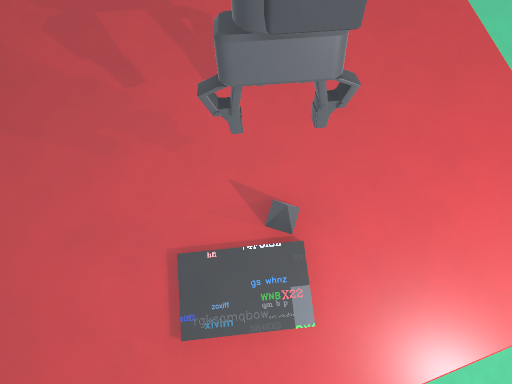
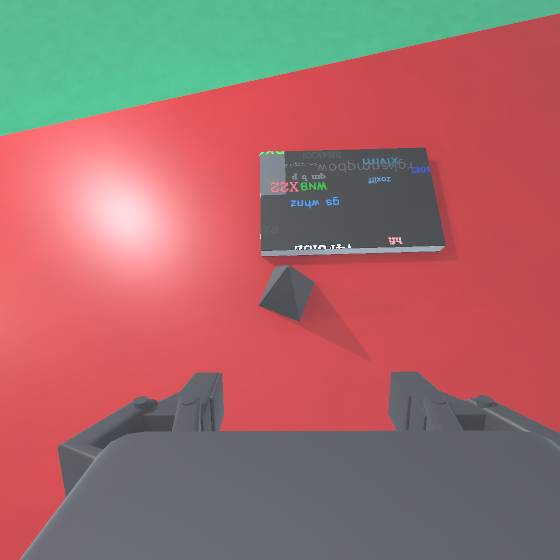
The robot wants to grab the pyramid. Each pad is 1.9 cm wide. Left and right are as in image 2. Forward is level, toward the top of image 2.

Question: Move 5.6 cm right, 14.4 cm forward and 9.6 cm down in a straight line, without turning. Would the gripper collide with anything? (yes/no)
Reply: yes
